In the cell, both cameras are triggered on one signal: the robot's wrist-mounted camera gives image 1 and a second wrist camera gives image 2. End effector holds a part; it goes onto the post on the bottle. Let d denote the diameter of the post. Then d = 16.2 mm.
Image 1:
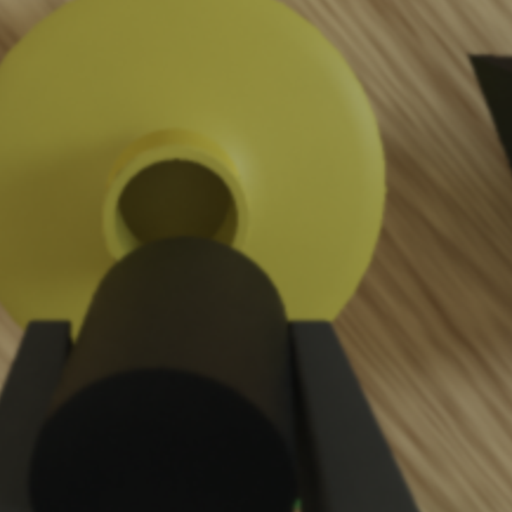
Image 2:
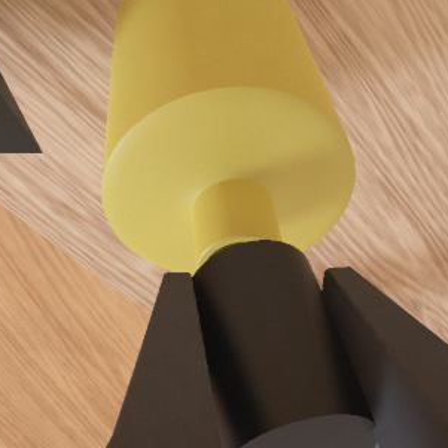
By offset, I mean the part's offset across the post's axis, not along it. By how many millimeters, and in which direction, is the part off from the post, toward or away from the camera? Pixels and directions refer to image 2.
8.9 mm toward the camera
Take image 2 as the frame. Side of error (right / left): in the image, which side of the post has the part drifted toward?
Right
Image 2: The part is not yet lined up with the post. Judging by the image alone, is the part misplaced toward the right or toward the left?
Toward the right
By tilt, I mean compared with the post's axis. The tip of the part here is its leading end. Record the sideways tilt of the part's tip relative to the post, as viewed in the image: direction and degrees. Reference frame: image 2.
Left, 6°
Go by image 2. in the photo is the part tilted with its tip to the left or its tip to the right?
left
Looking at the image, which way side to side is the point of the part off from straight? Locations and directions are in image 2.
Left
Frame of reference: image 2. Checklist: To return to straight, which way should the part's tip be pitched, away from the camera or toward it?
The tip should be pitched 5° toward the camera.
